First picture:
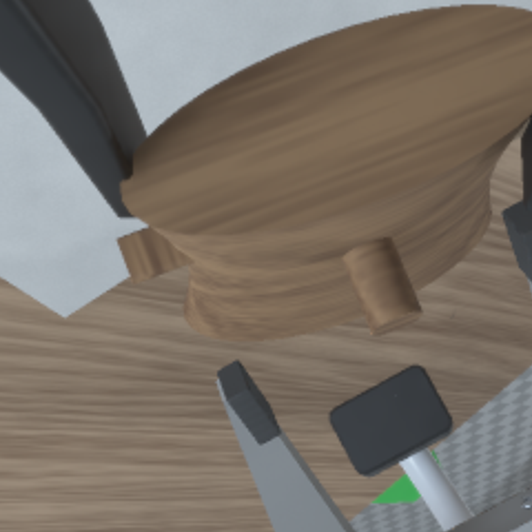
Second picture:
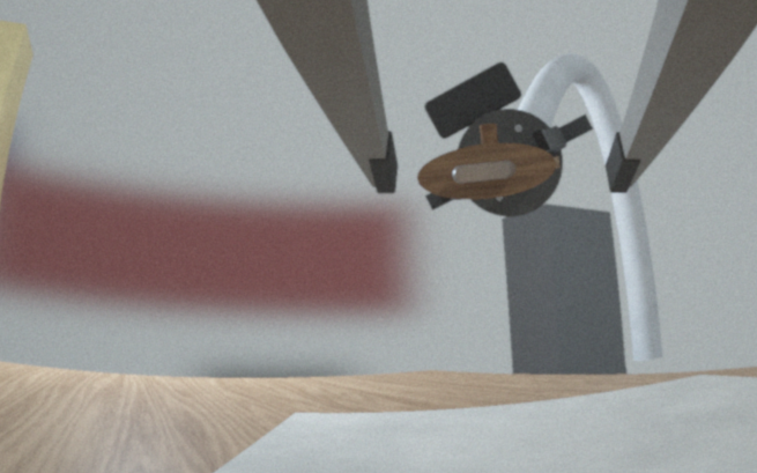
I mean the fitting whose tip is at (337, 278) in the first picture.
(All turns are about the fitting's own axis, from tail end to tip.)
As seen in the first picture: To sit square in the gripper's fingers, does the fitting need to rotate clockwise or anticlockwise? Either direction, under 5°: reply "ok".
Clockwise
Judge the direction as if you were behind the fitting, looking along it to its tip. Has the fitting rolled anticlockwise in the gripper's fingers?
Yes
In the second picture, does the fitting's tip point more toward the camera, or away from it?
Toward
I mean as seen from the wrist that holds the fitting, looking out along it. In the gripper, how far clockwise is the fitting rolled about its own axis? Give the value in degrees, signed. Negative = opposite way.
-20
